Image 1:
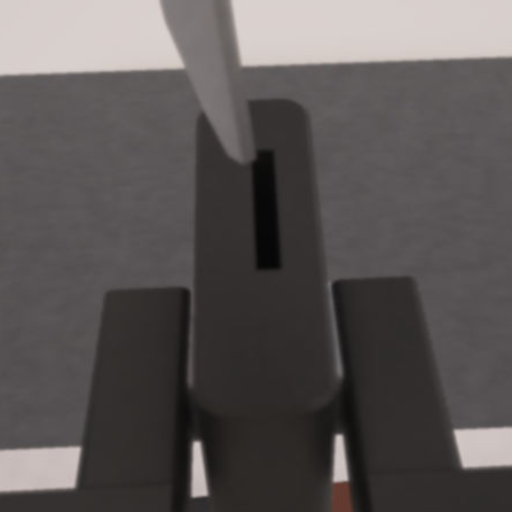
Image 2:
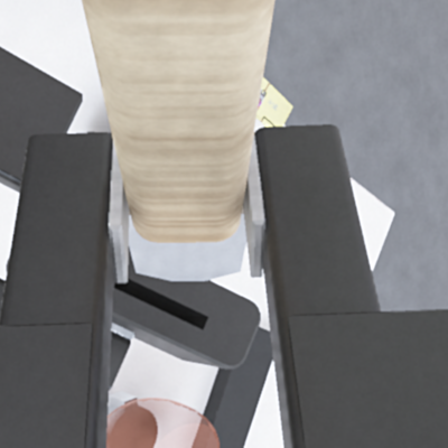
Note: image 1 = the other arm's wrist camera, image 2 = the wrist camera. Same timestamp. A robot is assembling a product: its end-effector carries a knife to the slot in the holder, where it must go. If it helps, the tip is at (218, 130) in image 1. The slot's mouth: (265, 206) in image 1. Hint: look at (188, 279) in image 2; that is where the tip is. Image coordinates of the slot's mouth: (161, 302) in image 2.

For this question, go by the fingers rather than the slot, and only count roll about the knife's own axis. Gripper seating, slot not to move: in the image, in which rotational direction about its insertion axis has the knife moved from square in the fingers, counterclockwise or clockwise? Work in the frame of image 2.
Clockwise
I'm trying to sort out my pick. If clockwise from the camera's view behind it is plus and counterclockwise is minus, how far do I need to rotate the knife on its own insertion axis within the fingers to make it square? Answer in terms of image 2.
-2°
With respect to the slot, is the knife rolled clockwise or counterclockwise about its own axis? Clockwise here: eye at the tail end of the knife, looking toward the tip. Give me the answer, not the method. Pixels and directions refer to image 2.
Counterclockwise
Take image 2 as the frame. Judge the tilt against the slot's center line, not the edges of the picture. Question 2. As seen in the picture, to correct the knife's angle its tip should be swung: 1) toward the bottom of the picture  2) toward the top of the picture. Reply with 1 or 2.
2
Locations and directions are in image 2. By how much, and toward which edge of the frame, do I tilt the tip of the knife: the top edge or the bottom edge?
12° toward the top edge
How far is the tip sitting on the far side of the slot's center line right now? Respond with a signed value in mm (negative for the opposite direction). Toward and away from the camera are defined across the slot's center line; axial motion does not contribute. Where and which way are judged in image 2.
+2.3
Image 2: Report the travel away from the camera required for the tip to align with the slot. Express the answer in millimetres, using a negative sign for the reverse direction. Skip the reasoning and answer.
-2.3
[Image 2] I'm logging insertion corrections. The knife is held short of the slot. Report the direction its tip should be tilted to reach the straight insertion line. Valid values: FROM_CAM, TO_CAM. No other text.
TO_CAM
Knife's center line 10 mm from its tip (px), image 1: (206, 76)
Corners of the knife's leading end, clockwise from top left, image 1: (203, 109), (209, 107), (234, 152), (228, 155)
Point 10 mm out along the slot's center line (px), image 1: (262, 137)
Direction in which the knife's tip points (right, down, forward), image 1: [0.05, 0.36, 0.93]
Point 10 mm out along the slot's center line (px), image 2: (176, 302)
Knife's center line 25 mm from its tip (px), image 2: (187, 242)
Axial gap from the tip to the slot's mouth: 10.9 mm
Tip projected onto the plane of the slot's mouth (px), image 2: (172, 280)
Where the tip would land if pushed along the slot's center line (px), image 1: (224, 207)
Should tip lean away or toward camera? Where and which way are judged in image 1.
toward
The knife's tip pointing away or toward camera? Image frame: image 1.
away
